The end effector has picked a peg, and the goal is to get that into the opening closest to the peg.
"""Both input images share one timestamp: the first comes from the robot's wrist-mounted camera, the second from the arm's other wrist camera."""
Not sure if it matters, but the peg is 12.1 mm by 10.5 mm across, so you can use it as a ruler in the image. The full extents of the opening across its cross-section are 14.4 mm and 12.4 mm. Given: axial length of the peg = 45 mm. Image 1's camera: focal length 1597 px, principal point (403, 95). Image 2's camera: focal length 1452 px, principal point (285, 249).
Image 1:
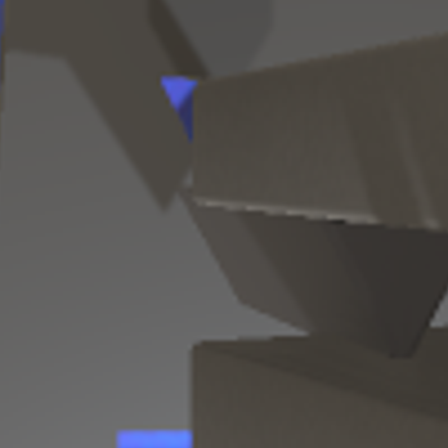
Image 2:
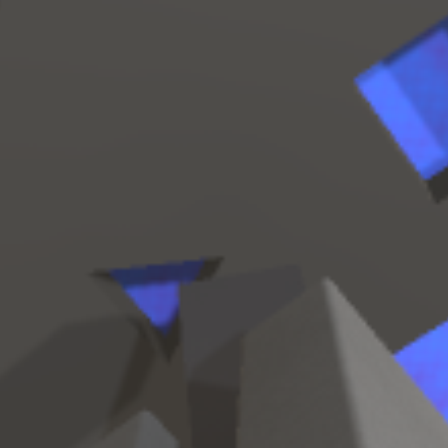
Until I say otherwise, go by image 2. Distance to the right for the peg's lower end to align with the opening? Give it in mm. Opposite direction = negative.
-8.4
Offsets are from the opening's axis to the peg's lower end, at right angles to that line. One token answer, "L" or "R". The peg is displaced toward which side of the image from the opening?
R
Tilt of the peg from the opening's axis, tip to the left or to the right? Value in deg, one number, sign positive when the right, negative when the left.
0.0
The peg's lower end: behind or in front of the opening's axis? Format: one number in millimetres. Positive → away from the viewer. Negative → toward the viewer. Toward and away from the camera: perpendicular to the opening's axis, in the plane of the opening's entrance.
-4.0
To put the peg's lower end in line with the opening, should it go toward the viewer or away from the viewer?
away
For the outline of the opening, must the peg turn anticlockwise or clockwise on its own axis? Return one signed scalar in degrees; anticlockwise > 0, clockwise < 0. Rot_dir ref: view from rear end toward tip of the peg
-3.6
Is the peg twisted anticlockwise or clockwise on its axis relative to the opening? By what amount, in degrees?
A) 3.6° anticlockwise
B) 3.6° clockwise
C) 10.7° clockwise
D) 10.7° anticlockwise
A
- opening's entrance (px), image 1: (229, 123)
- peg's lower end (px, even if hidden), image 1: (239, 225)
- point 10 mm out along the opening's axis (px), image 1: (255, 123)
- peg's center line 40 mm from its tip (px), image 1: (382, 260)
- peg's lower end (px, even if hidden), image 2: (242, 301)
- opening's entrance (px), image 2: (159, 299)
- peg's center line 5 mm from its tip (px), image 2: (247, 326)
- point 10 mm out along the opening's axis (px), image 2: (163, 348)
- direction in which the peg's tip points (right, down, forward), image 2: [-0.11, -0.46, 0.88]
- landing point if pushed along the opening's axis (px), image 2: (234, 256)
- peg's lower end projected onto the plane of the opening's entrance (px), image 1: (215, 219)
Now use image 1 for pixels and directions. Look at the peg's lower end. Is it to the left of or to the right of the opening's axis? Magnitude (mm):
left, 1.3 mm
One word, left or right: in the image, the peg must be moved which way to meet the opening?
right
